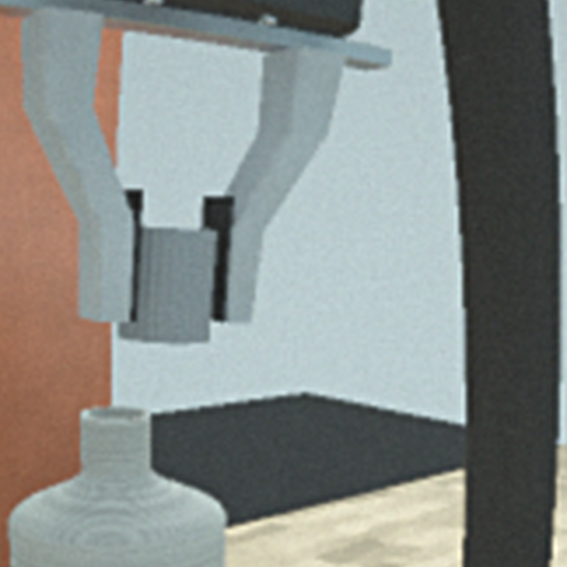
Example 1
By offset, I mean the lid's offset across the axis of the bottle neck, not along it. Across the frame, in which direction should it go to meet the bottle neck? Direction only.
left

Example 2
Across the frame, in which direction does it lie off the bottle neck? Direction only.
right
